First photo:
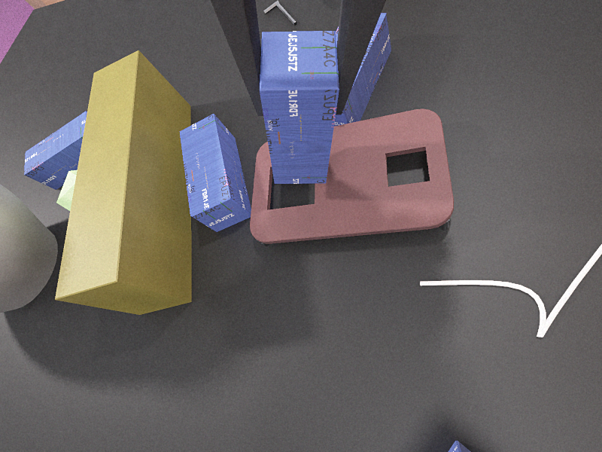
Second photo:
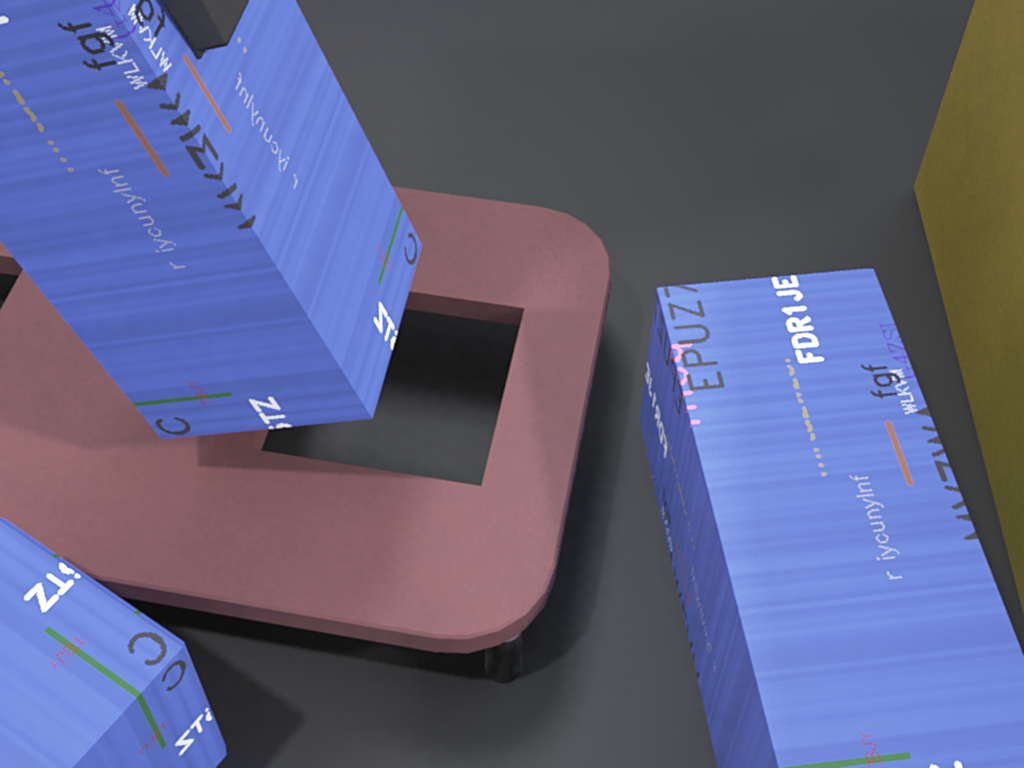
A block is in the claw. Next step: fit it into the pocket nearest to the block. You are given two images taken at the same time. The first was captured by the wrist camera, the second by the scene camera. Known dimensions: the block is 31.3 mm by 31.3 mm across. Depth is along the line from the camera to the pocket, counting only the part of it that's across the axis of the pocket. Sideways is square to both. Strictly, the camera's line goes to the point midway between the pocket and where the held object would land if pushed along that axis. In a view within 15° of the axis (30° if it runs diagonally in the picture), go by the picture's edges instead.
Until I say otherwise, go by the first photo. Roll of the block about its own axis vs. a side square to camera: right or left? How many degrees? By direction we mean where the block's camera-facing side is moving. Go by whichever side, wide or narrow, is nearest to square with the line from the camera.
0°

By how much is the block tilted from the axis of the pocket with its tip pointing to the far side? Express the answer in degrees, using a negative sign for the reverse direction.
12

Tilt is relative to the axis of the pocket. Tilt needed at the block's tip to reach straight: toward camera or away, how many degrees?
Toward, 12°

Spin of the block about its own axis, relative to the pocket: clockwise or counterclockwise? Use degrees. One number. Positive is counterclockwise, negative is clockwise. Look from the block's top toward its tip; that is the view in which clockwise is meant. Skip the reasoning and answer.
2

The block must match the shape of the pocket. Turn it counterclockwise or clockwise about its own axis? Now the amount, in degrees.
2° clockwise

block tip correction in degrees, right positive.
16

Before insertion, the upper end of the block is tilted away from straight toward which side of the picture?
Right
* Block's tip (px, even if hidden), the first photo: (299, 161)
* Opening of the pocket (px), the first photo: (291, 184)
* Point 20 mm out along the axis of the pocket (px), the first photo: (279, 169)
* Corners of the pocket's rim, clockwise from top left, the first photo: (270, 166), (315, 158), (314, 203), (266, 210)
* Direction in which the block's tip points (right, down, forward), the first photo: [0.02, 0.35, 0.94]
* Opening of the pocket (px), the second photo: (393, 375)
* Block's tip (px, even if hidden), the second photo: (297, 343)
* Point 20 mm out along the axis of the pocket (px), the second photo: (383, 284)
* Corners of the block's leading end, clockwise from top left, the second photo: (234, 279), (418, 253), (370, 418), (170, 437)
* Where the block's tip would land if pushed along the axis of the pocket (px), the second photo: (308, 402)
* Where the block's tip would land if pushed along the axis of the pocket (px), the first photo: (306, 172)

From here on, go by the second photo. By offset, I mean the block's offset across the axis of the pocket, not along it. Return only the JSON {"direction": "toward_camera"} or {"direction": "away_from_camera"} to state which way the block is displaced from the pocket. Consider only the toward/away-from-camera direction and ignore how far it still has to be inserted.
{"direction": "toward_camera"}
